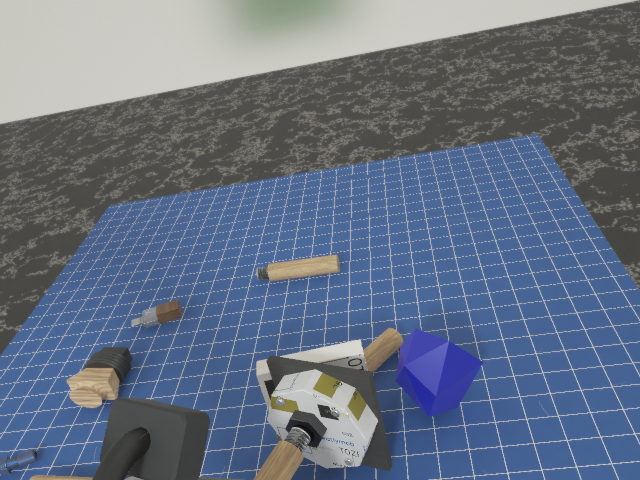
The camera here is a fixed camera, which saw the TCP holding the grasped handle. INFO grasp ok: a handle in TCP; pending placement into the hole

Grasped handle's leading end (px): (301, 434)
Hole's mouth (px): (303, 433)
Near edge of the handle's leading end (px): (303, 430)
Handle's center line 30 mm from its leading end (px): (278, 469)
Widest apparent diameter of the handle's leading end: 21 px
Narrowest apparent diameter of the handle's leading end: 9 px
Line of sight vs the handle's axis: 64 degrees
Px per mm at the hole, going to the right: 1.4
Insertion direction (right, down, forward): [0.41, -0.53, 0.74]
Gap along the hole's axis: 3.0 mm
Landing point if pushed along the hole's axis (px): (303, 430)
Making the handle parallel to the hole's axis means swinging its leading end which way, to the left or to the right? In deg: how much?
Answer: Left, 3 degrees
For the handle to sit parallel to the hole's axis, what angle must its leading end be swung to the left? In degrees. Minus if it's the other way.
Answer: +3
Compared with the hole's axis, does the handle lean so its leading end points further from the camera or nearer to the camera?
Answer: Nearer
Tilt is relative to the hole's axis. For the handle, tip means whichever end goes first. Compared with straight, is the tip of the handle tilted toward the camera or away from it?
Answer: The tip is tilted 7° toward the camera.
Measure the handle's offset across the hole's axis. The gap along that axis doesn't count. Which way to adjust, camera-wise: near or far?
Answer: Far.
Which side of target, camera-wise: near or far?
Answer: Near.
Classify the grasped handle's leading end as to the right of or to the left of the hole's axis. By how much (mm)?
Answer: Left, 1.0 mm
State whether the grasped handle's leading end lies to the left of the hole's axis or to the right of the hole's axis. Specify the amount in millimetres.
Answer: Left, 1.0 mm
